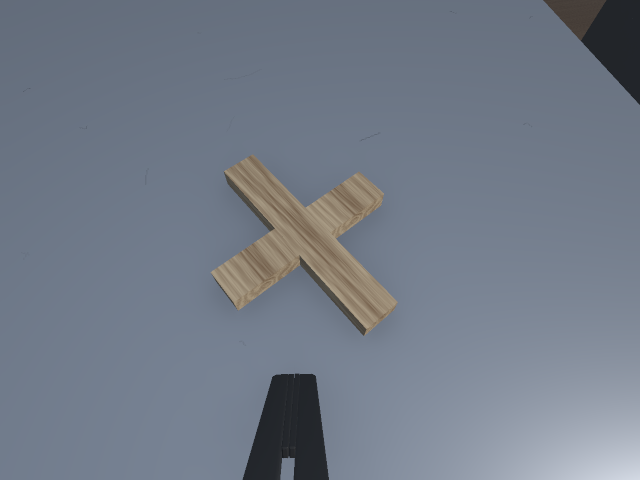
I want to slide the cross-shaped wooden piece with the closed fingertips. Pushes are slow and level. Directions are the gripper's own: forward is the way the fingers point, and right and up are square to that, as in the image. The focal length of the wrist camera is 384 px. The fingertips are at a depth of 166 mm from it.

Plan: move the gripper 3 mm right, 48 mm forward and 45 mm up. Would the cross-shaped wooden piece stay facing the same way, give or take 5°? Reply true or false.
true
